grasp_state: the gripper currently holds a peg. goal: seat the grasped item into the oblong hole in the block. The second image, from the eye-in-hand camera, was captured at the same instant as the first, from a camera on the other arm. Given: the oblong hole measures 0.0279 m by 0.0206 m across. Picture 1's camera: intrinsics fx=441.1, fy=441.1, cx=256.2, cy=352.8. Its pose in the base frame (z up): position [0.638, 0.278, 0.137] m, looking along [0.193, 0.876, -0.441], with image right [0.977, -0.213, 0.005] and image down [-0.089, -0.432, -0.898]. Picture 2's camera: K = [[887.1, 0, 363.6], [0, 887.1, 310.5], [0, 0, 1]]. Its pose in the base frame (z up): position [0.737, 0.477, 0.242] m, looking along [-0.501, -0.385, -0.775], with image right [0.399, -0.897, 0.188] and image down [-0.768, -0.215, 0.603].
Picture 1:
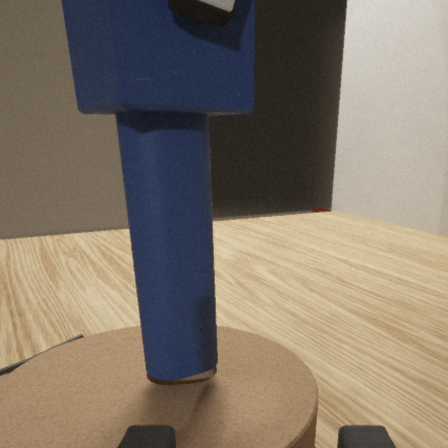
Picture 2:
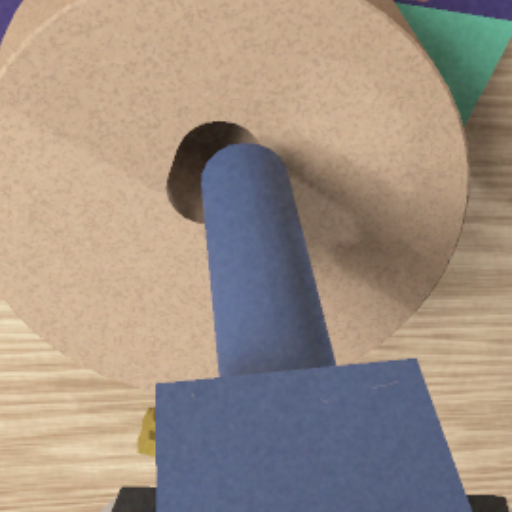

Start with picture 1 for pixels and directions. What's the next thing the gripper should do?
Twist the peg 21.9° clockwise, as seen from its rear end. Shift the peg 7.0 mm away from the camera. Then slide it straight in.
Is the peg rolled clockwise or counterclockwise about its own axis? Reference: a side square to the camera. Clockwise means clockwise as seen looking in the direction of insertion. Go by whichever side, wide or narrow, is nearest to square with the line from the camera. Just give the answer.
counterclockwise
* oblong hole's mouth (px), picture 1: (182, 371)
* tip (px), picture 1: (182, 364)
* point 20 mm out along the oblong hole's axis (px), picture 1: (178, 324)
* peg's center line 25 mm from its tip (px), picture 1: (177, 301)
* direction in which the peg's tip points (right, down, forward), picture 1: [-0.01, 0.90, 0.44]
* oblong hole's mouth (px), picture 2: (215, 174)
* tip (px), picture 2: (246, 196)
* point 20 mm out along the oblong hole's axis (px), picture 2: (220, 219)
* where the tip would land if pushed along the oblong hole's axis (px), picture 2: (243, 182)
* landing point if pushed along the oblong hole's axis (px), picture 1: (183, 379)
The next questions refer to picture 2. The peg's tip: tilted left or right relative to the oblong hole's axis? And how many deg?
0.0°
